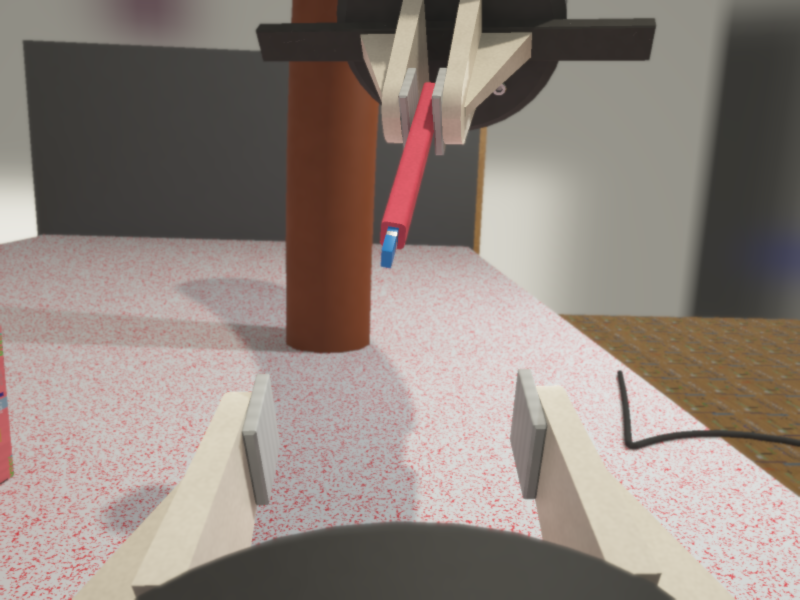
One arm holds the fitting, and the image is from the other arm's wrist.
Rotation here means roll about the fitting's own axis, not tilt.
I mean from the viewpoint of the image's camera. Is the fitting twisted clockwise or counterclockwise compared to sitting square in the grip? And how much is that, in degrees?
9° clockwise
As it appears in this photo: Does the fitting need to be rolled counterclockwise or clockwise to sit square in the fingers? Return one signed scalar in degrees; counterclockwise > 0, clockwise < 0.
9
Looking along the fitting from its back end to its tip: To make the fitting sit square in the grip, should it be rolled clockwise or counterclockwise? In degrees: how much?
9° clockwise
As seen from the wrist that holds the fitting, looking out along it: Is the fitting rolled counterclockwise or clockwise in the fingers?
counterclockwise
